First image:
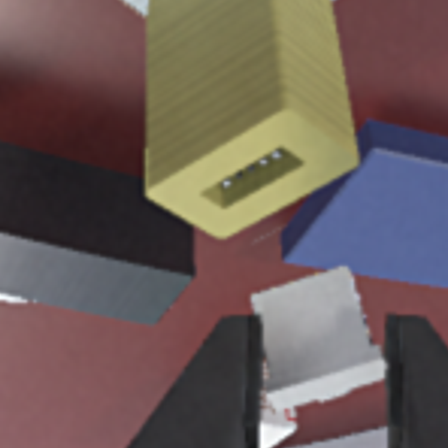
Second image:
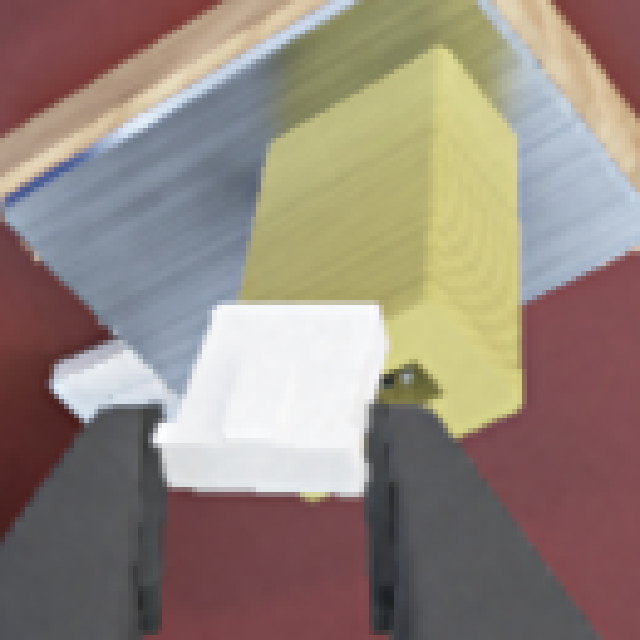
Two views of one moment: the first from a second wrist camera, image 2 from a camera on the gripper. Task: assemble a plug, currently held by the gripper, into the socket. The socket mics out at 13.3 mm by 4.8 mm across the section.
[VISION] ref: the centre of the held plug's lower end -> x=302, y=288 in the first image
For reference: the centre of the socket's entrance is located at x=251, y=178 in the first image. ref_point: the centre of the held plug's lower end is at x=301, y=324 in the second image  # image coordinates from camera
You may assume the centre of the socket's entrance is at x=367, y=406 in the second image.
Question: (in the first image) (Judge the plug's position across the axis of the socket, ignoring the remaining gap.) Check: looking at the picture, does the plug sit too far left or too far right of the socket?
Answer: Too far right

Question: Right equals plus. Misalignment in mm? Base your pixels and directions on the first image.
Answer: 4.8 mm

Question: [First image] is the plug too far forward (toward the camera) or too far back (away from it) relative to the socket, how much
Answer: too far back, 15.2 mm

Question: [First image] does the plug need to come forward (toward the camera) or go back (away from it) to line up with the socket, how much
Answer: forward, 15.2 mm

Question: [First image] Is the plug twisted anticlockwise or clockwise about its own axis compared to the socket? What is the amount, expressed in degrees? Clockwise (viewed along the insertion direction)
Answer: clockwise, 25 deg

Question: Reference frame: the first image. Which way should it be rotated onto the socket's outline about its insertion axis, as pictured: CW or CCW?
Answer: CCW

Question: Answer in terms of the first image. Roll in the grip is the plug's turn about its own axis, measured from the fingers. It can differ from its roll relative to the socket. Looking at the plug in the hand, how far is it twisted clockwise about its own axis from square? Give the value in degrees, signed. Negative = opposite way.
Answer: -13

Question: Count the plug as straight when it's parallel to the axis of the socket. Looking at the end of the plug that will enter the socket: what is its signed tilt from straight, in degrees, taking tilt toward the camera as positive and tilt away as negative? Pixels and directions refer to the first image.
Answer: -4°

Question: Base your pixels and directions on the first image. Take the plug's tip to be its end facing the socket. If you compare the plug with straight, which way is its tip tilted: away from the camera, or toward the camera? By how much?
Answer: Away from the camera, 4 degrees
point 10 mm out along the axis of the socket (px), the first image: x=257, y=247
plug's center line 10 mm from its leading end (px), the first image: x=319, y=351
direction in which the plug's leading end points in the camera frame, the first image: [-0.23, -0.61, 0.76]
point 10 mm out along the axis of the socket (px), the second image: x=359, y=490
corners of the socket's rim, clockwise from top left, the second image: x=289, y=418, x=415, y=359, x=447, y=393, x=321, y=451
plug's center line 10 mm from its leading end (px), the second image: x=273, y=418
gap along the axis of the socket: 7.0 mm
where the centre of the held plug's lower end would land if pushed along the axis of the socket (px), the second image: x=310, y=268
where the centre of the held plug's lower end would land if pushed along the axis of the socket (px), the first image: x=296, y=243

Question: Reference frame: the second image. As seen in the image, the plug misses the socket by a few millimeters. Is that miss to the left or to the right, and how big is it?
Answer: To the left, 6.1 mm
